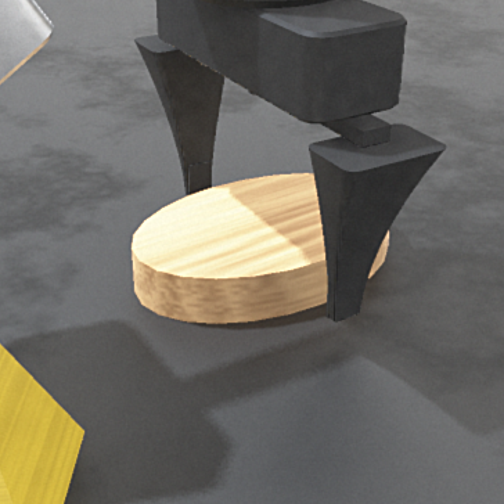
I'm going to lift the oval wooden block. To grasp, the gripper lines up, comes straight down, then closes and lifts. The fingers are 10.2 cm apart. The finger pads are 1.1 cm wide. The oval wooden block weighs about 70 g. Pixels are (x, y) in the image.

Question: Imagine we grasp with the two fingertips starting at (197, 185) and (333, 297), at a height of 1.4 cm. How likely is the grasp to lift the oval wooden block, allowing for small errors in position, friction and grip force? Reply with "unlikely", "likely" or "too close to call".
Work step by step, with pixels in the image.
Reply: Way in: clear.
The fingers overlap it by 0.5 cm from their tips.
Width at the pads: 7.1 cm
Once gripped, the pads press on it head-on.
Weight: about 70 g
Center of mass: (265, 241), 0.4 cm horizontally from the middle of where it's gripped
The pads can hold that.
Answer: likely
